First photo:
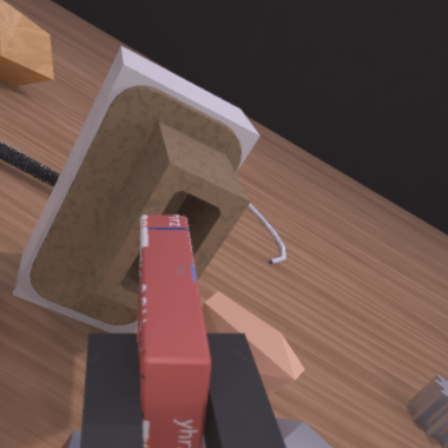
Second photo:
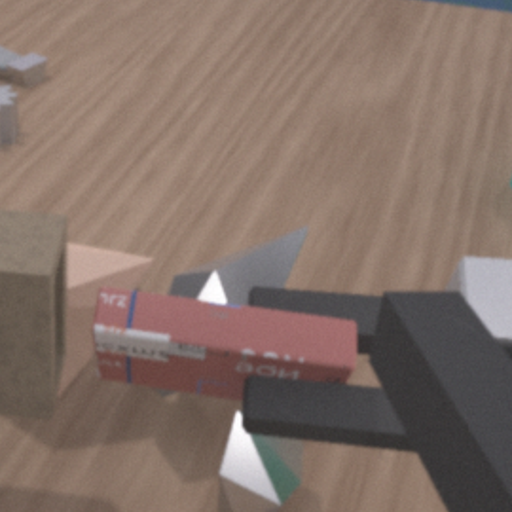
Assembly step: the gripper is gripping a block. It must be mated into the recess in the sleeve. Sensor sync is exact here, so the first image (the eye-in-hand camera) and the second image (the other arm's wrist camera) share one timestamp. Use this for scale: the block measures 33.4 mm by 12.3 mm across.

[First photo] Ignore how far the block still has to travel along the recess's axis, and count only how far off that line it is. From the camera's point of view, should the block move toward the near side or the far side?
Toward the far side.
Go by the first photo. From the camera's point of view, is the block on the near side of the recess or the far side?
The near side.
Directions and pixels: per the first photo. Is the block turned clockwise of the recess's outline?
No.
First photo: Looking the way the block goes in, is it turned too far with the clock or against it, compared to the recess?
Against it
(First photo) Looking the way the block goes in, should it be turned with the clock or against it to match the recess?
With it
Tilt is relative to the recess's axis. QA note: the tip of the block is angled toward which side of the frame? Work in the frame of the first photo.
Right
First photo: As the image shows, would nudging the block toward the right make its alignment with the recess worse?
No
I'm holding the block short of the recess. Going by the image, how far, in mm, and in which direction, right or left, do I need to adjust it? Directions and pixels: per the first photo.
3 mm, right
